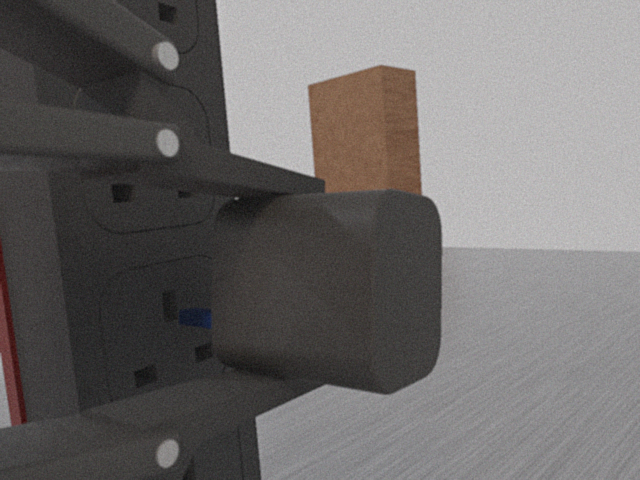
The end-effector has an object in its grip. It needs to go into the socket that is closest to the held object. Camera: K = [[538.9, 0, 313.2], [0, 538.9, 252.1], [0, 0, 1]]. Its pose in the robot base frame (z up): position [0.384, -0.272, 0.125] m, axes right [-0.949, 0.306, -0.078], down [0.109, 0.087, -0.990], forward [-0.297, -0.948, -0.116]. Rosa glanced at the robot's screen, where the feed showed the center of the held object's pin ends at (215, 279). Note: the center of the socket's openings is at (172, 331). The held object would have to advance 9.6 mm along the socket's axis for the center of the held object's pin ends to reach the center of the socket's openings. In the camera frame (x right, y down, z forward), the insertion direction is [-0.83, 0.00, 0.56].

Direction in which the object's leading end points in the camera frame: [-0.83, -0.01, 0.56]
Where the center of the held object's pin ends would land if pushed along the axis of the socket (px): (192, 278)
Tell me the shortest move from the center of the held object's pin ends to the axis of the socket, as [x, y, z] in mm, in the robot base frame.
[7.3, 5.8, -13.8]
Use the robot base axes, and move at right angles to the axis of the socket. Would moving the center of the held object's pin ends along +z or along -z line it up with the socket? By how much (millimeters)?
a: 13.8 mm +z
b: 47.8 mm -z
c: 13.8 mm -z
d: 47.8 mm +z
c
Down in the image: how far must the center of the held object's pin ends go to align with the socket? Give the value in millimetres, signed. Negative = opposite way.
15.8
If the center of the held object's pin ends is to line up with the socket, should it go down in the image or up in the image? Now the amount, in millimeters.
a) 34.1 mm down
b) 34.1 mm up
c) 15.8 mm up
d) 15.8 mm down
d
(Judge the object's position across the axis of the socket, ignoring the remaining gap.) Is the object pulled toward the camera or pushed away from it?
pushed
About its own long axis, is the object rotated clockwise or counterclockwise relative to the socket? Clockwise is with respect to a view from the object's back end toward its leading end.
Clockwise
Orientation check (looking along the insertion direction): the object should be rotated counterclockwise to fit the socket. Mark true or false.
True
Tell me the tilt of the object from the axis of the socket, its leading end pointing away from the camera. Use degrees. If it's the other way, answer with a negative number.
1
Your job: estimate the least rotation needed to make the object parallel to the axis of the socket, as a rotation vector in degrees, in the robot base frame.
[0, 0, 1]
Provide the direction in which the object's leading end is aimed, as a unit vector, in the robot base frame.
[0.61, -0.79, 0.01]
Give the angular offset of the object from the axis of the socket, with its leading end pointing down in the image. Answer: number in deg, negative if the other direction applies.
-1
